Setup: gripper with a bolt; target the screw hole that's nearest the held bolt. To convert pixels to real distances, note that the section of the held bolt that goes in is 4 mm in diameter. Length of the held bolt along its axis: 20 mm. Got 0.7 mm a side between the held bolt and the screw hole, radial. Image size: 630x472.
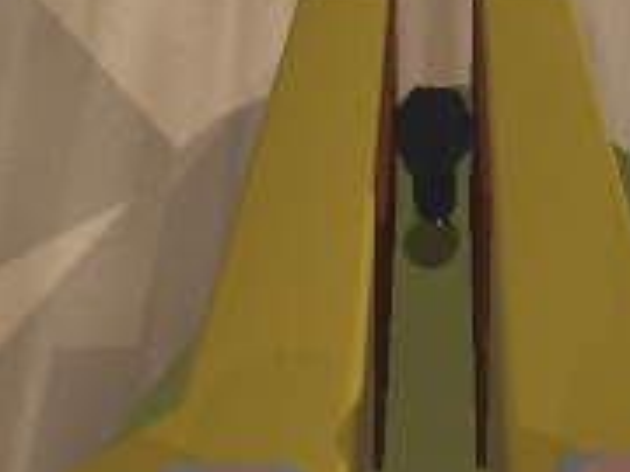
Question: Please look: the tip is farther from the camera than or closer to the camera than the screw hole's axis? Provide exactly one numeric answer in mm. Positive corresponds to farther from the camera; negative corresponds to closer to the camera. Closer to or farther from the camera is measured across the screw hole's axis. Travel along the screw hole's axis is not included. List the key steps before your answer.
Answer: Tip at (435, 203), screw hole at (430, 240)
Gap along the axis ≈ 8.2 mm
Pushed straight in, it lands at (434, 234)
Its miss has a component of 5.6 px farther from the camera
Scale that way ≈ 10.53 px/mm
Offset = 5.6 / 10.53 = 0.5 mm
So: 0.5
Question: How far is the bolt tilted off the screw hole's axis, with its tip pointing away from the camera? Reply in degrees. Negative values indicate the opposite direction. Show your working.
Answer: If it were straight, the bolt would be seen about 20° from end-on
It's seen about 19° from end-on
Its upper end leans 20 - 19 = 1° closer to the camera, so its tip points farther from the camera
So: 1
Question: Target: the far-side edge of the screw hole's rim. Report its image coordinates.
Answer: (431, 211)
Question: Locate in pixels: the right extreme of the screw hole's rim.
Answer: (459, 239)
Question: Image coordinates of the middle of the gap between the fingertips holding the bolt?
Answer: (434, 101)
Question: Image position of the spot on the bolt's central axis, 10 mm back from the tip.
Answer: (433, 163)
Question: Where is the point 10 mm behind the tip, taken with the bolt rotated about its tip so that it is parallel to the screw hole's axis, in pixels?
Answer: (436, 161)
